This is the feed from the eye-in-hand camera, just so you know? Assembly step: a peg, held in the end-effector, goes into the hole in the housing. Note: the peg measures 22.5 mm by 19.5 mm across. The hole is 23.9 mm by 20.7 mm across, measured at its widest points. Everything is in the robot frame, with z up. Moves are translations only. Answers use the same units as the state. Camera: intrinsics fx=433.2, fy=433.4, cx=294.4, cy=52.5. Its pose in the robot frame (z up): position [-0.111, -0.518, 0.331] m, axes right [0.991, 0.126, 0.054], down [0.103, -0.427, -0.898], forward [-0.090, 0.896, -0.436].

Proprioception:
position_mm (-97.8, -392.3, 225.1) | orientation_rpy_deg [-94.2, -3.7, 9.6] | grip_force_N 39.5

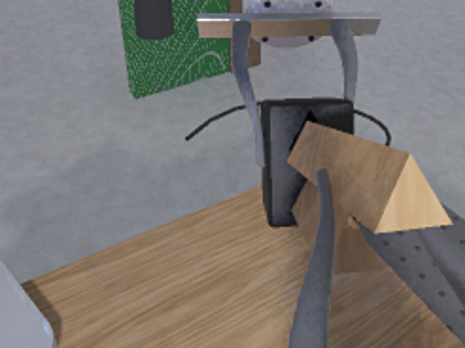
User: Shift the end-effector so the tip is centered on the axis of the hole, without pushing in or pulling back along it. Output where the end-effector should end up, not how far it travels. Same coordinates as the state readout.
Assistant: (-95.4, -389.3, 229.0)
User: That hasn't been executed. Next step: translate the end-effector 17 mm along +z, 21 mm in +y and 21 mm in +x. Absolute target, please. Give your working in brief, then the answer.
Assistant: Now at (-97.8, -392.3, 225.1)
Move by (21.0, 21.0, 17.0)
x: -97.8 + 21.0 = -76.8
y: -392.3 + 21.0 = -371.3
z: 225.1 + 17.0 = 242.1
So: (-76.8, -371.3, 242.1)
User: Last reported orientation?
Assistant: [-94.2, -3.7, 9.6]
